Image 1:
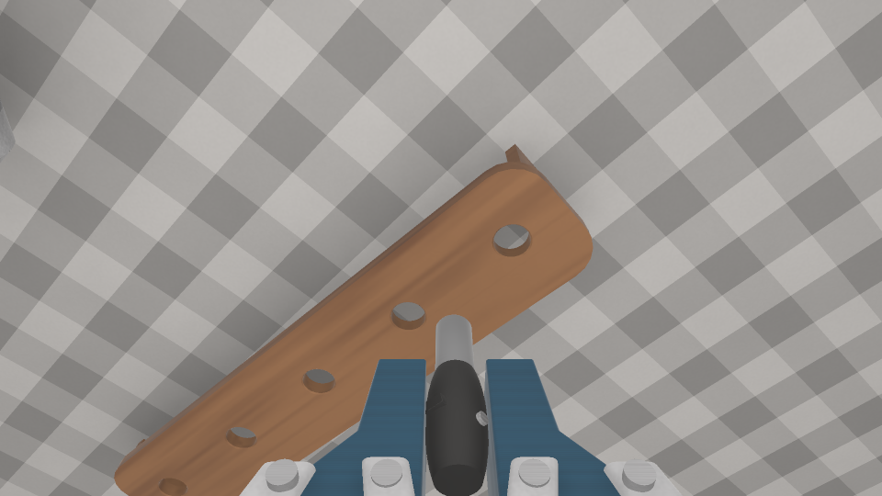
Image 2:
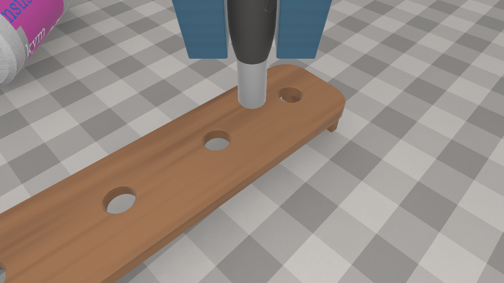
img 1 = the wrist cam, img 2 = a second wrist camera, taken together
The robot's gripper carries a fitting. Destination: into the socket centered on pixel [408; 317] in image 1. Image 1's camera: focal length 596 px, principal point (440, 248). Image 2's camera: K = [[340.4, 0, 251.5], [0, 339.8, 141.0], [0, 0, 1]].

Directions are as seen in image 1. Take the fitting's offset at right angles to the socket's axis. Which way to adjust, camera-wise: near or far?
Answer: Far.

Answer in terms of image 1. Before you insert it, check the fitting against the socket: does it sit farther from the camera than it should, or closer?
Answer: Closer

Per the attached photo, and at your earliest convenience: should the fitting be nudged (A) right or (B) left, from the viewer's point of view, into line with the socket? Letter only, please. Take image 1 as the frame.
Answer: B

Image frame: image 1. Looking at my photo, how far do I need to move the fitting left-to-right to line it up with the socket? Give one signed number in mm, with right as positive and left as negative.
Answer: -10.6 mm
